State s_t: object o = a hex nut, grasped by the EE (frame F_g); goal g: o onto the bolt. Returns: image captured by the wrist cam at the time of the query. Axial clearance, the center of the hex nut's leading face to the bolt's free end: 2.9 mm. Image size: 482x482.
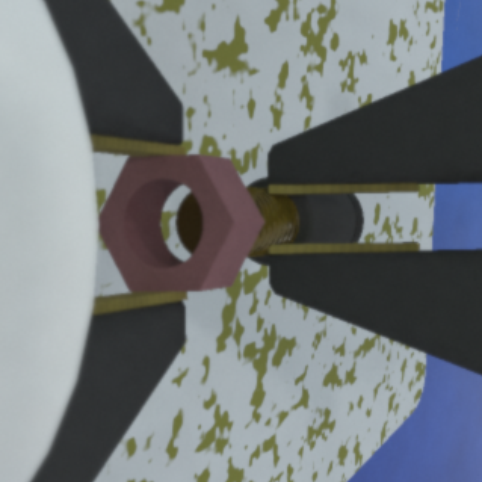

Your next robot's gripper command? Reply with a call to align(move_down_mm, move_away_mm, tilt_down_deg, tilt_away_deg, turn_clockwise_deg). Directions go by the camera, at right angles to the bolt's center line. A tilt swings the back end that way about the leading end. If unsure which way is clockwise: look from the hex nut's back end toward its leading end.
align(0.0, 0.0, 0, 0, 0)
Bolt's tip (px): (207, 222)
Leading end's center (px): (198, 222)
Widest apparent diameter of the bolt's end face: 74 px
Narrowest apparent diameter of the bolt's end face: 67 px
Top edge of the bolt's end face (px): (207, 185)
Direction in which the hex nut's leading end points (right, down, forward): [0.28, 0.01, 0.96]
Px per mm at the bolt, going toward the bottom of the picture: 6.5
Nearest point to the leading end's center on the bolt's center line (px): (198, 222)
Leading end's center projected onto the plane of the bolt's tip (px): (207, 222)
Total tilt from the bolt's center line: 0°
